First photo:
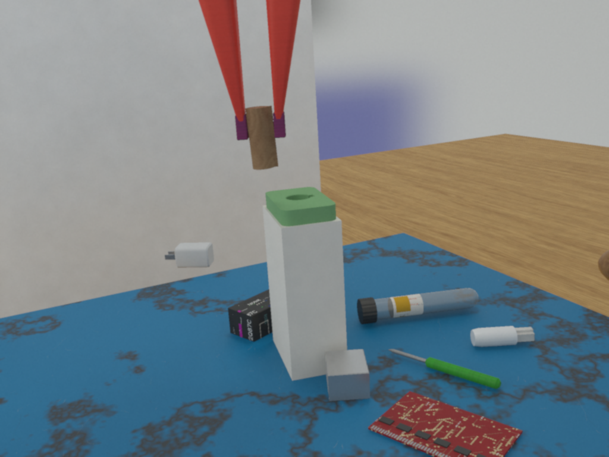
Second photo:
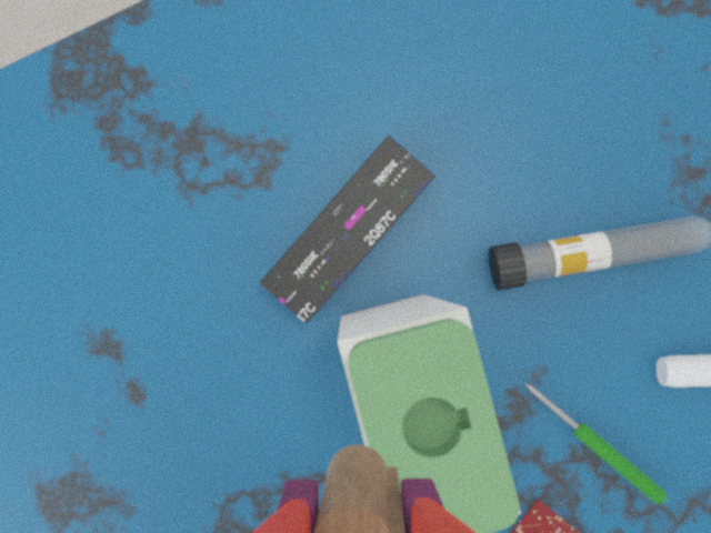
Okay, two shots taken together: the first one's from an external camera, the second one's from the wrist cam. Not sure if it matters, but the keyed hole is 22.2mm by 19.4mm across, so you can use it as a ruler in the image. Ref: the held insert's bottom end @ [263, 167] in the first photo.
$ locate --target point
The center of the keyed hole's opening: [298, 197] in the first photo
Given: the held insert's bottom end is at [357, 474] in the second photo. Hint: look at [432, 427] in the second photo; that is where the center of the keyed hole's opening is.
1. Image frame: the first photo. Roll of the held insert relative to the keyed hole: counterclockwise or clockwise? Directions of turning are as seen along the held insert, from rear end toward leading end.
Clockwise
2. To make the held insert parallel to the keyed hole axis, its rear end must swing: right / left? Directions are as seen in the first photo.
Right
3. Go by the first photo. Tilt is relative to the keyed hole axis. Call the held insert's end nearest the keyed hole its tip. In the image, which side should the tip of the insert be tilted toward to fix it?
Left
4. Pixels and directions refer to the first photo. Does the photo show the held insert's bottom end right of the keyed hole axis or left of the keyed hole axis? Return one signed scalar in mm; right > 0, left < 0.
-25.2
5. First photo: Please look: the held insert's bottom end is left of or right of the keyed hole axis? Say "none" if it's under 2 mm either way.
Left
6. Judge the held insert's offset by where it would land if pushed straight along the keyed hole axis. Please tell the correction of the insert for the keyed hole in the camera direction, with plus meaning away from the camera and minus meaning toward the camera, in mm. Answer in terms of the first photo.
+5.3 mm
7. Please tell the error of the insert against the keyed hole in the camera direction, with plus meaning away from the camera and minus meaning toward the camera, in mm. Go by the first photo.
-5.3 mm
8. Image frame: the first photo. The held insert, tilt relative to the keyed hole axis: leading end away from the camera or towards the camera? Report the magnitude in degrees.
Away, 0.6°
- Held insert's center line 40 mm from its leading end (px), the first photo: [257, 115]
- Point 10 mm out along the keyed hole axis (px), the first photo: [297, 184]
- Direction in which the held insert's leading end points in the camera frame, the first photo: [0.10, 0.95, 0.29]
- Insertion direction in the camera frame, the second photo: [-0.01, 0.01, 1.00]
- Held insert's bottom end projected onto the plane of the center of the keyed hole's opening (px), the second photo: [356, 448]
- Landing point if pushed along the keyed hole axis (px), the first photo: [266, 200]
